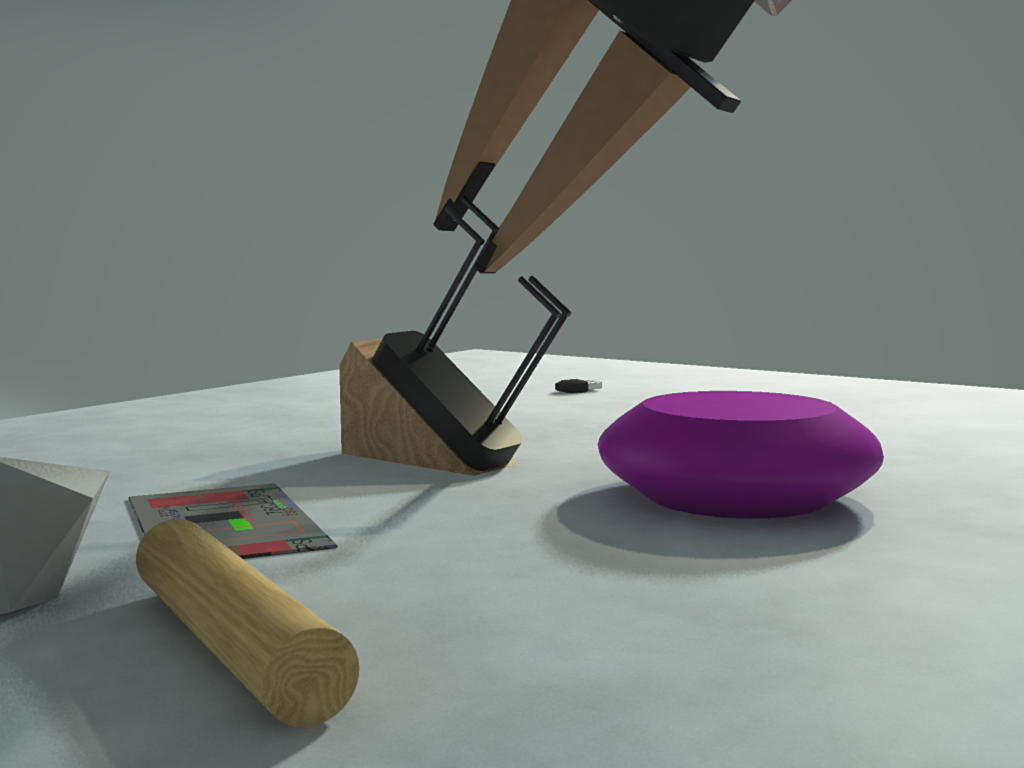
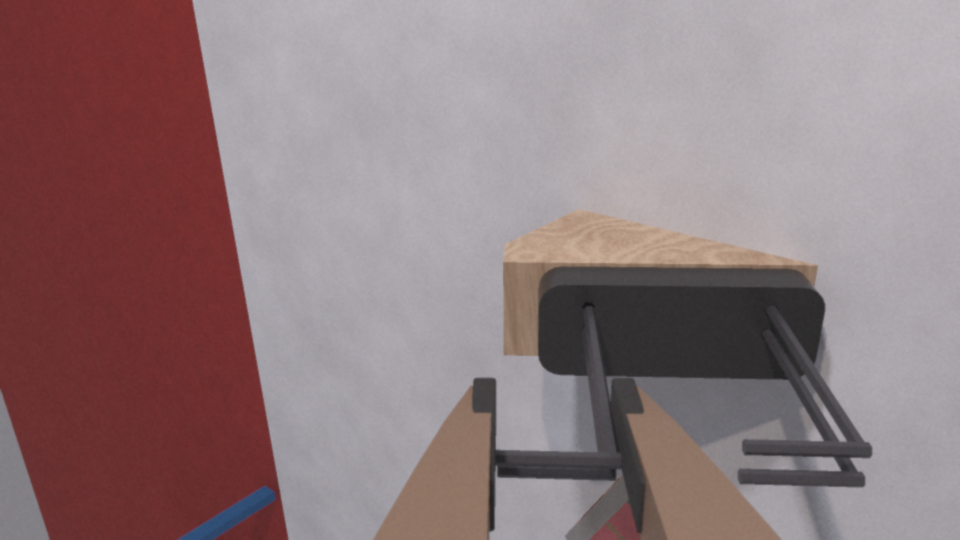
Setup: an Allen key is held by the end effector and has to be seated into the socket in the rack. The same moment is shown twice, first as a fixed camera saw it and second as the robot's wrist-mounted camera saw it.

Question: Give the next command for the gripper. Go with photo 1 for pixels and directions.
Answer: It's lined up and straight, so push it straight in.
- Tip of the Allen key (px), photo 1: x=430, y=346
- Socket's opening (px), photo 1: x=429, y=349
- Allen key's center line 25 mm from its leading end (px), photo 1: x=454, y=305
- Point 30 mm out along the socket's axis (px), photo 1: x=457, y=299
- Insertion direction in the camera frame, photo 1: [-0.46, 0.75, 0.47]
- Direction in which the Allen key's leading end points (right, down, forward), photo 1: [-0.46, 0.75, 0.47]
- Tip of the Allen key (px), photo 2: x=588, y=310
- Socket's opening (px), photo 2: x=588, y=307
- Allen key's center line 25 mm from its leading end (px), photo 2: x=595, y=355
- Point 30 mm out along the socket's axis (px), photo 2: x=597, y=361
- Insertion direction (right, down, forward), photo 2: [0.06, -0.40, 0.91]
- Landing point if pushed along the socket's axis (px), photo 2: x=588, y=307
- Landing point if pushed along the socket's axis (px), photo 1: x=429, y=349
